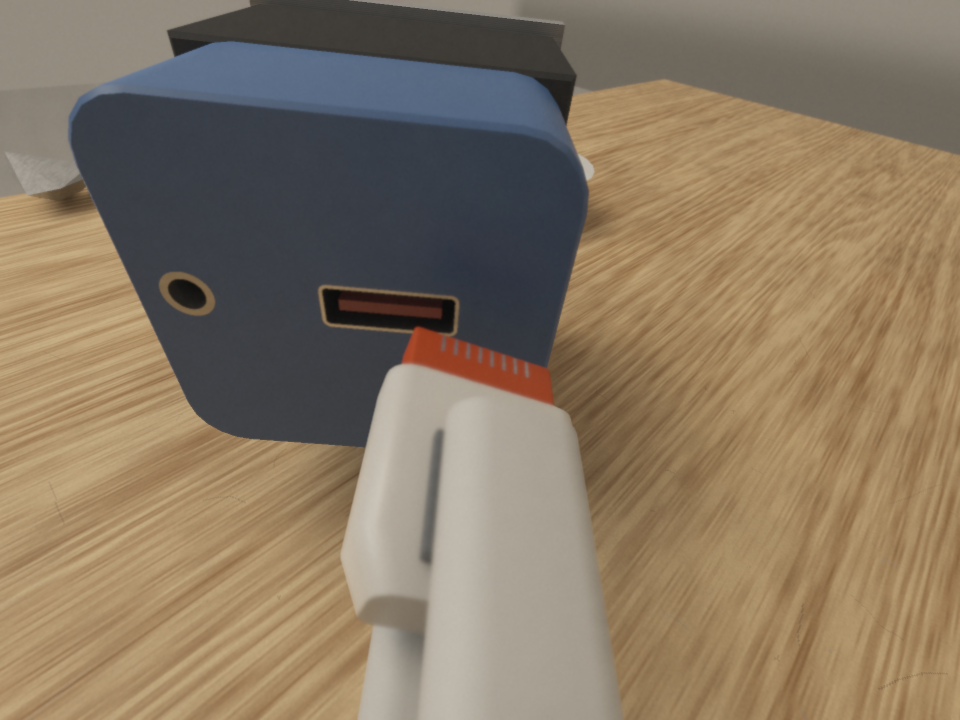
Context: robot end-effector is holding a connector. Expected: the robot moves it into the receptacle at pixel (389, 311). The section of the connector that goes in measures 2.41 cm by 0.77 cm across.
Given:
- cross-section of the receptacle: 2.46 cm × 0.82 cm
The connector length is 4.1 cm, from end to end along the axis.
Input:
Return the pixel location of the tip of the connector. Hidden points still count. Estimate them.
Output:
(477, 363)

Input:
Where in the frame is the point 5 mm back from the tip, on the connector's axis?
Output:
(476, 384)

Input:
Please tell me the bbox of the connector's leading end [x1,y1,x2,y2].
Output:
[402, 325, 551, 397]

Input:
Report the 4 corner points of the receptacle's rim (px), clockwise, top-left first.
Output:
(321, 287), (456, 299), (453, 334), (326, 323)

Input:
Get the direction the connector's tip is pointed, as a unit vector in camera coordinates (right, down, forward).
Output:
[0.02, -0.69, 0.73]

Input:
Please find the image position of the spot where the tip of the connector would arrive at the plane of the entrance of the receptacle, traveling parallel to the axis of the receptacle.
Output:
(478, 317)

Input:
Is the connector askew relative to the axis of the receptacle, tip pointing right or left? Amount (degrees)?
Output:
0°

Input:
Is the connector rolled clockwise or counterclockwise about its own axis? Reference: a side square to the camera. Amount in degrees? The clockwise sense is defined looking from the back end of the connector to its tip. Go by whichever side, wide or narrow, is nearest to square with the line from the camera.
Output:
21° clockwise

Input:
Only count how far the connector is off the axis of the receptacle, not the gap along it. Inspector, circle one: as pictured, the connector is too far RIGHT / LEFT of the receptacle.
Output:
Right

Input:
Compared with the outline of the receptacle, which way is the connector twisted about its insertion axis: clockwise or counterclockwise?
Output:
It's twisted clockwise.

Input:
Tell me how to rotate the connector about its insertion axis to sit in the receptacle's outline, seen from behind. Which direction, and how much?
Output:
Counterclockwise, 17 degrees
